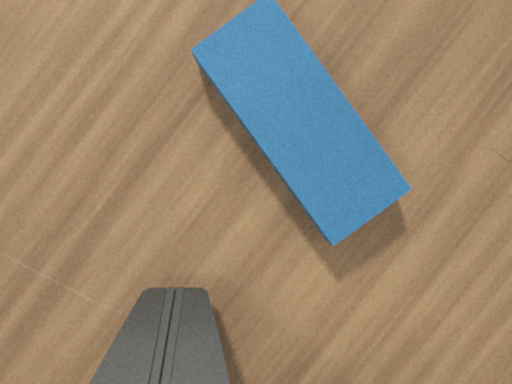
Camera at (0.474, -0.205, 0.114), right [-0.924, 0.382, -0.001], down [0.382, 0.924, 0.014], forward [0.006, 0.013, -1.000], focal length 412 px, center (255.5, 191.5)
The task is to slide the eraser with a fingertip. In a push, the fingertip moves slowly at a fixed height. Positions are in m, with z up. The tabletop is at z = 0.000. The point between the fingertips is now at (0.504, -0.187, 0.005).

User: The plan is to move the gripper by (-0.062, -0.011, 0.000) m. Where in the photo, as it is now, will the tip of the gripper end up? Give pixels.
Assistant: (377, 165)

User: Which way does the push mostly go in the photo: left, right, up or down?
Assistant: right

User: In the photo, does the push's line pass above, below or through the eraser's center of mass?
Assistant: Below it

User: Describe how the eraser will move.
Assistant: It slides, and turns counterclockwise by about 40° (seen from above).
